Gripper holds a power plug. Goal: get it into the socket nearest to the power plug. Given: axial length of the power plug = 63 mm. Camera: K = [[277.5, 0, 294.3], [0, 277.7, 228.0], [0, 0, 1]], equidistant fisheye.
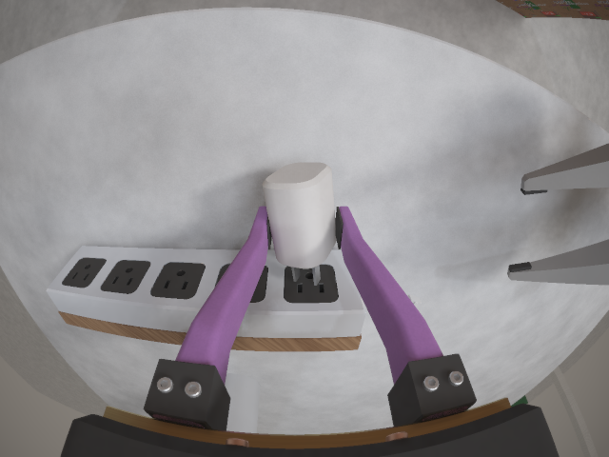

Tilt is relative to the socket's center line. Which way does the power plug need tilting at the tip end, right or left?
Left
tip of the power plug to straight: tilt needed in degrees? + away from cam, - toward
+4°
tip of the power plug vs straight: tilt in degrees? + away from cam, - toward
-4°
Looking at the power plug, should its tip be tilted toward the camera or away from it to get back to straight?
away
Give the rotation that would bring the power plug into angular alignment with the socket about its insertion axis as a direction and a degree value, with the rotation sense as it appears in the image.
anticlockwise 25 deg
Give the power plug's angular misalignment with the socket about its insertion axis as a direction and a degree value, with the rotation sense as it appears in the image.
clockwise 25 deg
